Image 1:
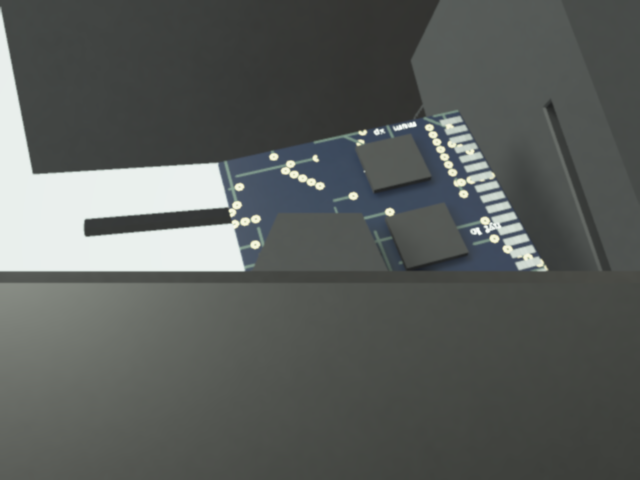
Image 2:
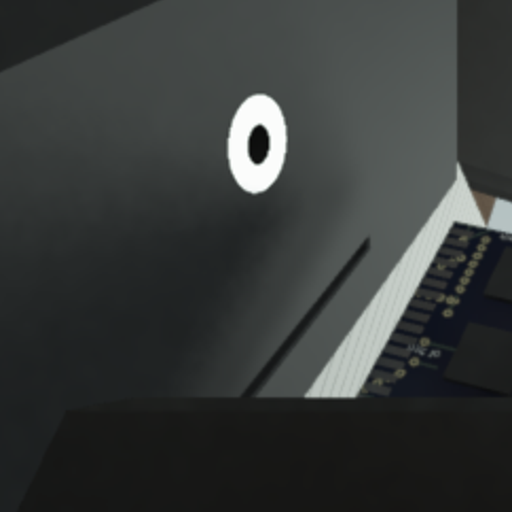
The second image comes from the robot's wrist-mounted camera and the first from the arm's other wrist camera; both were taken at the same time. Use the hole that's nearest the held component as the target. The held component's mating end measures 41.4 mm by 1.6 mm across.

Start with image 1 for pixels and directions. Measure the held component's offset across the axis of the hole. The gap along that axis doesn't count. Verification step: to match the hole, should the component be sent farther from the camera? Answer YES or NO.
NO
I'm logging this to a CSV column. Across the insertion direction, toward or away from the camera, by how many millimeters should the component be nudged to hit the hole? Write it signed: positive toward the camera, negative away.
1.4
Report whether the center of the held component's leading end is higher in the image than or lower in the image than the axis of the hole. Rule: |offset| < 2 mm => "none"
Higher
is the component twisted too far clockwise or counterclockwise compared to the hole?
counterclockwise
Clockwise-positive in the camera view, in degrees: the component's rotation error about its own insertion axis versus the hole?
-14°
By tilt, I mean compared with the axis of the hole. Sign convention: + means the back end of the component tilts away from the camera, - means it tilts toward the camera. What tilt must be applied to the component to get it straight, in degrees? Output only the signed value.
-4
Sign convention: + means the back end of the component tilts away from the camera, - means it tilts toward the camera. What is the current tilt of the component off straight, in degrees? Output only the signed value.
+4
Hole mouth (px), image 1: (588, 223)
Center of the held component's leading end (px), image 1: (512, 210)
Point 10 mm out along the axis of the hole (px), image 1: (529, 231)
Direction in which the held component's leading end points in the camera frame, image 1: [0.96, -0.24, 0.15]
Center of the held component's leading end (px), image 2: (394, 331)
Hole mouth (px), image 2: (300, 329)
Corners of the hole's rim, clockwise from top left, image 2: (368, 237), (369, 248), (207, 457), (202, 446)
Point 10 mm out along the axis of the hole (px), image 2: (372, 348)
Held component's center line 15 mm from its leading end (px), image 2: (497, 357)
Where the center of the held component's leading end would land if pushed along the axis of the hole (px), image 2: (314, 310)
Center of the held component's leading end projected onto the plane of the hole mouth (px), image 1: (579, 202)
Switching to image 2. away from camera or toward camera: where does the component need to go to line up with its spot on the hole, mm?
toward camera, 2.3 mm
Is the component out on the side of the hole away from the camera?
Yes
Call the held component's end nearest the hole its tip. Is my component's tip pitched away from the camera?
Yes.
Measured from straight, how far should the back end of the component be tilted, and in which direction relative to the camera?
7°, away from the camera
